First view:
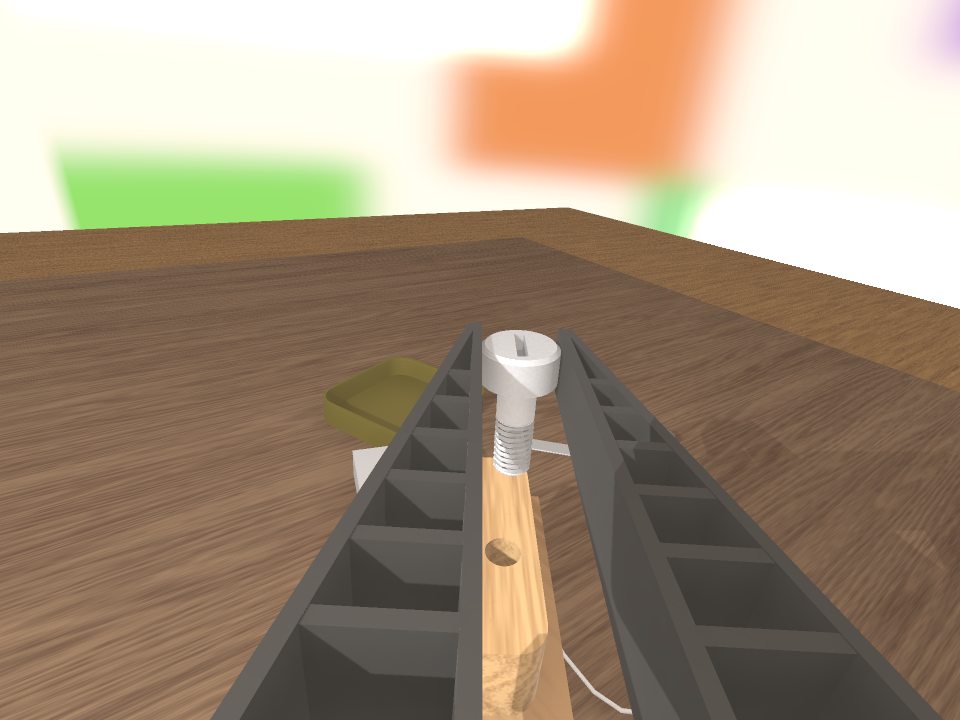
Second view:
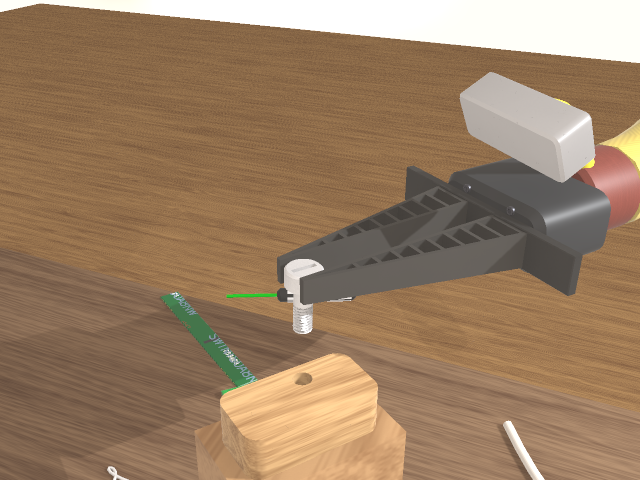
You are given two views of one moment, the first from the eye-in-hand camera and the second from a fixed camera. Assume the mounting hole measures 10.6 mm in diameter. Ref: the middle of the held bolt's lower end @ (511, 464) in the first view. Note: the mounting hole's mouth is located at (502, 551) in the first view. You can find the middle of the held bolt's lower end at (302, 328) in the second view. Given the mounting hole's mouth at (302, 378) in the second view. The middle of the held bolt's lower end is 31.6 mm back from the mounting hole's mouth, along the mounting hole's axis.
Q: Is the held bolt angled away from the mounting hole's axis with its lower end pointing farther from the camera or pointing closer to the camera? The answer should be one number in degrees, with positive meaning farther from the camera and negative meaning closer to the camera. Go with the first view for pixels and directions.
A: 1
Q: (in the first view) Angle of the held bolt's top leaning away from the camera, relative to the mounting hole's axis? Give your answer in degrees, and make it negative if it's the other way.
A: -1
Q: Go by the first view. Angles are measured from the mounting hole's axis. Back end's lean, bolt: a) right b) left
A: b
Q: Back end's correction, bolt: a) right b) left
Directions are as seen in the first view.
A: a
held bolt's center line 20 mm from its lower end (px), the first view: (516, 400)
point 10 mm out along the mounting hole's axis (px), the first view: (506, 526)
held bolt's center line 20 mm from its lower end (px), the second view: (303, 294)
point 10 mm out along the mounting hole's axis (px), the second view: (302, 363)
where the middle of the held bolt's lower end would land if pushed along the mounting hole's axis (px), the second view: (302, 379)
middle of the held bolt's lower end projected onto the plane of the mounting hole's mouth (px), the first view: (500, 551)
